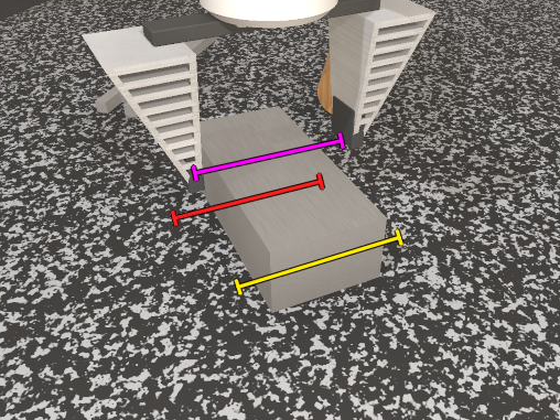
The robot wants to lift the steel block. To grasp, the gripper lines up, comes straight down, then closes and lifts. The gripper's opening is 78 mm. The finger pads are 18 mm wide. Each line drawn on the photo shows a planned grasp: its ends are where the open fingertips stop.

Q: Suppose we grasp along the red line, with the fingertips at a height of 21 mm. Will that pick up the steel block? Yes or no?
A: No
